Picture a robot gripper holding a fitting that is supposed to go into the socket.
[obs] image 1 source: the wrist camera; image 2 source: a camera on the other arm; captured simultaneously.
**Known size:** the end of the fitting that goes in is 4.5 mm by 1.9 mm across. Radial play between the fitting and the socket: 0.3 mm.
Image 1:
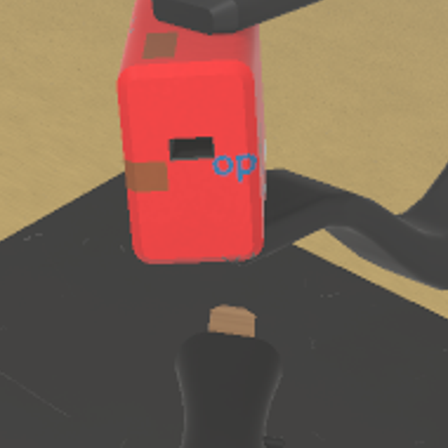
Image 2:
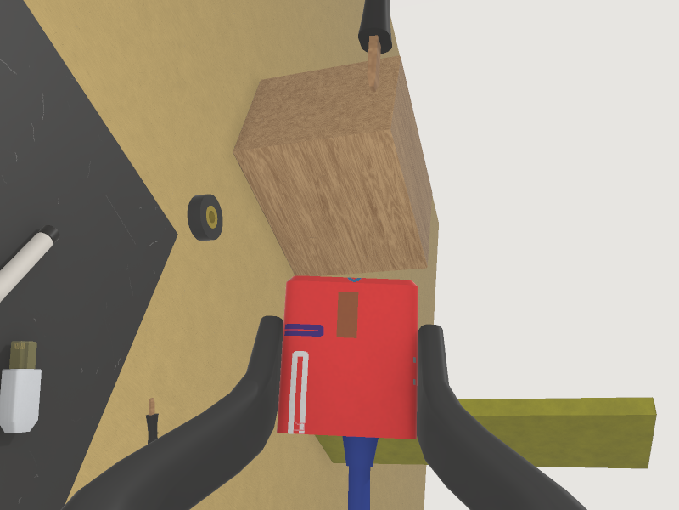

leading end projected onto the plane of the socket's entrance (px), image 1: (241, 145)
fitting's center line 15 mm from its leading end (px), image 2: (375, 28)
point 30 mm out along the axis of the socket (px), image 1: (178, 257)
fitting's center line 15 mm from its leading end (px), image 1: (227, 382)

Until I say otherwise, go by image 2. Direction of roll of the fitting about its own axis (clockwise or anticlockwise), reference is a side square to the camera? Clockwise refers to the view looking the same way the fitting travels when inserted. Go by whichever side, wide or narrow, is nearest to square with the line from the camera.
clockwise

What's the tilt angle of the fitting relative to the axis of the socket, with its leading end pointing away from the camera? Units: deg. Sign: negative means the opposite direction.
0

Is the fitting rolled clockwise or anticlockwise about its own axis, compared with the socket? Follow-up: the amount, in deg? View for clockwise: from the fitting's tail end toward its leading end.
12 degrees clockwise
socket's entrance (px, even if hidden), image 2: (365, 284)
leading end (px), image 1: (232, 310)
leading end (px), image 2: (372, 88)
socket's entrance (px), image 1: (191, 148)
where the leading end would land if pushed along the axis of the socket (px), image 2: (366, 278)
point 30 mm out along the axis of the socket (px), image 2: (369, 154)

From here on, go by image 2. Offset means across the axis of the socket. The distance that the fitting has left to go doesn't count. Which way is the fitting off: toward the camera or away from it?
Toward the camera, 6.3 mm.

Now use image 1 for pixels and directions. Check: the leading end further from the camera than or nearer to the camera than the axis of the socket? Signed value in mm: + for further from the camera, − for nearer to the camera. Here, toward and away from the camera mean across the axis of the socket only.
-0.9
